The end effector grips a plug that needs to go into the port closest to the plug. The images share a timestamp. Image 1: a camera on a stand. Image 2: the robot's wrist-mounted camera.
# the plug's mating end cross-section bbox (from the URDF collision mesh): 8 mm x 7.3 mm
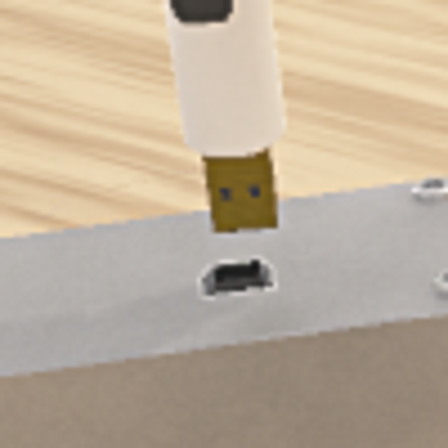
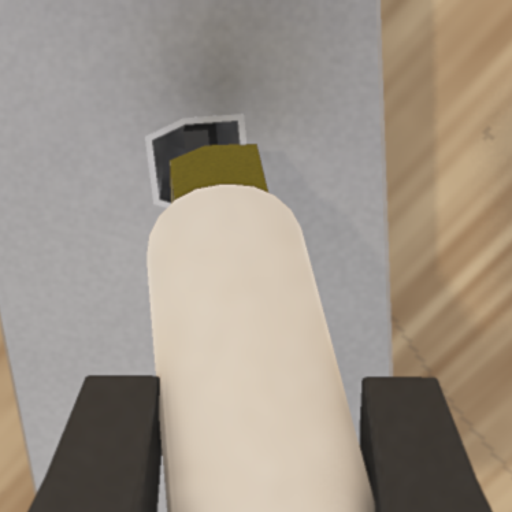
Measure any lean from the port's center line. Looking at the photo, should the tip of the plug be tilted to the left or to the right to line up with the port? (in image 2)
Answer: To the right.
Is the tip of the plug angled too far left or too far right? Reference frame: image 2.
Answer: Too far left
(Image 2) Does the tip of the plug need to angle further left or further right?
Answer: Further right
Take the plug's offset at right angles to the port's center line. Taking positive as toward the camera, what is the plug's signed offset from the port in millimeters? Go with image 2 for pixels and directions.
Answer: +2.6 mm
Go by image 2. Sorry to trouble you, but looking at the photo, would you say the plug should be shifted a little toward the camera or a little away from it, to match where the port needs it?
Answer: away
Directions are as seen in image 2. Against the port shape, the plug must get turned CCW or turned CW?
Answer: CCW
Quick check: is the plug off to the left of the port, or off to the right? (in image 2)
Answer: It's off to the right.
